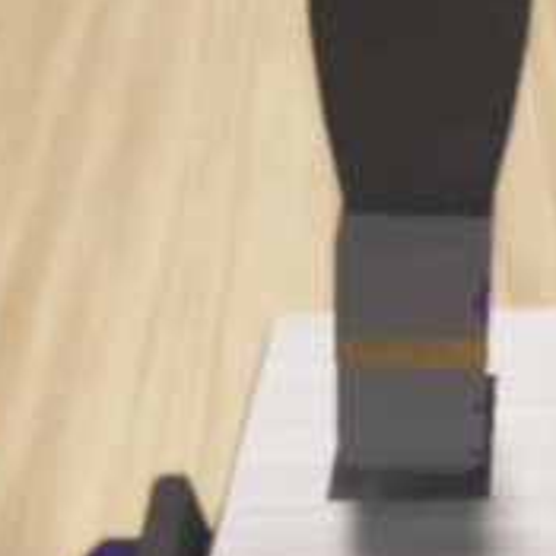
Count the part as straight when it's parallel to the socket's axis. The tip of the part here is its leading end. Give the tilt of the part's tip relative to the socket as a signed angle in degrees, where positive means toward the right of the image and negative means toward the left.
-4°
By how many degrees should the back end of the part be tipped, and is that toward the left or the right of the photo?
4°, toward the left.
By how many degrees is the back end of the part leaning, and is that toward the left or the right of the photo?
4°, toward the right.
